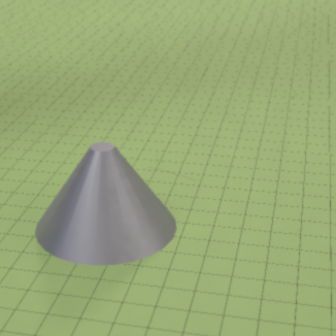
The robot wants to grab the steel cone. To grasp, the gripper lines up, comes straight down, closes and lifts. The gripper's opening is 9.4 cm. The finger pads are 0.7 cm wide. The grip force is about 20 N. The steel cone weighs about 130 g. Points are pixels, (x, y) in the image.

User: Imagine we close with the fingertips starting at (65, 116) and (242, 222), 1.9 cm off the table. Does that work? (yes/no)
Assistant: no
